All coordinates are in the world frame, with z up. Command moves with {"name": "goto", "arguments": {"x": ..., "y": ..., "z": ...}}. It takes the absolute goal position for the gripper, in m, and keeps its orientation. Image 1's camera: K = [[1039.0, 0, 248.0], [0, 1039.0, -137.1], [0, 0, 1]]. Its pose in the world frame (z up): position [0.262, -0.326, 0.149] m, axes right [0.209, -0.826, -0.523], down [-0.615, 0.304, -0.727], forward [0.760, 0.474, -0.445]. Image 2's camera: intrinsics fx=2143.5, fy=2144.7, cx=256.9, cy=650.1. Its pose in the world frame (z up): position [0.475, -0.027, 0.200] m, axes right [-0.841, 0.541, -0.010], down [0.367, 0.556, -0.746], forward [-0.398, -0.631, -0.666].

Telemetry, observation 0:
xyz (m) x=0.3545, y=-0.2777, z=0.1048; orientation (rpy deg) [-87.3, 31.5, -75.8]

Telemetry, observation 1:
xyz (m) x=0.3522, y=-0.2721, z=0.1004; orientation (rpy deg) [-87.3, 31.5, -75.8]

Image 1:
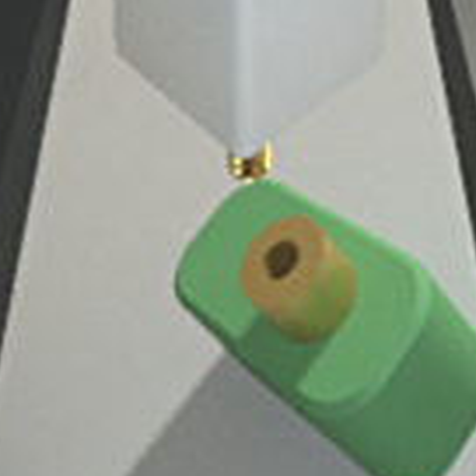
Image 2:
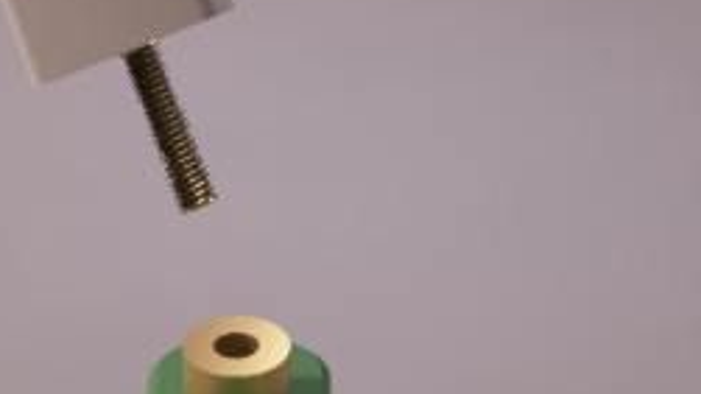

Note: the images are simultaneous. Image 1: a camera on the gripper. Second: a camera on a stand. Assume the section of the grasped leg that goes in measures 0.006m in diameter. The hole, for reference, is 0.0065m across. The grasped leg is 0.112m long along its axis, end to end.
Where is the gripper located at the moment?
x=0.3522, y=-0.2721, z=0.1004
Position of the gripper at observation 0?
x=0.3545, y=-0.2777, z=0.1048
